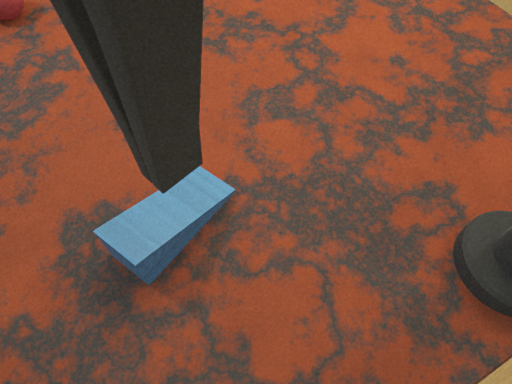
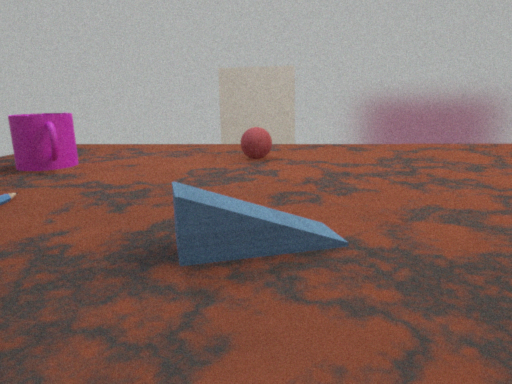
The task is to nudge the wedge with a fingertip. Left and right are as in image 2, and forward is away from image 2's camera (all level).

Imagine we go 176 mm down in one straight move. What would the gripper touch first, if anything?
Nothing
